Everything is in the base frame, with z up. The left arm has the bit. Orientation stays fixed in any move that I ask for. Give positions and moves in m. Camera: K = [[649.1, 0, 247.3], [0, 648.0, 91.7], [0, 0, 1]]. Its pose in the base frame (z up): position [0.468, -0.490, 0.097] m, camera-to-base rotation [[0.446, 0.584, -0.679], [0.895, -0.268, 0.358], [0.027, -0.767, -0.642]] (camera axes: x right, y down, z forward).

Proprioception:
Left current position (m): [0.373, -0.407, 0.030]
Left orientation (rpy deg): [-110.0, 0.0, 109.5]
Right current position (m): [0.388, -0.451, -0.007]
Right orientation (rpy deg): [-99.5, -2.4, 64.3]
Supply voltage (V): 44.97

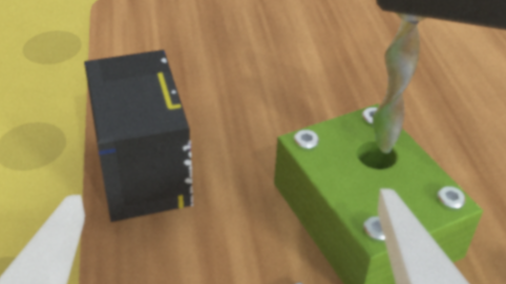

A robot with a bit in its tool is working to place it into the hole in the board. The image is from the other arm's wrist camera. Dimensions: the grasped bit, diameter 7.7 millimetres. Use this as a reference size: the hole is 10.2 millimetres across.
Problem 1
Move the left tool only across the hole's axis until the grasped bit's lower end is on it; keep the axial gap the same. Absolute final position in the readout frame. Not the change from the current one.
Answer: [0.373, -0.408, 0.030]
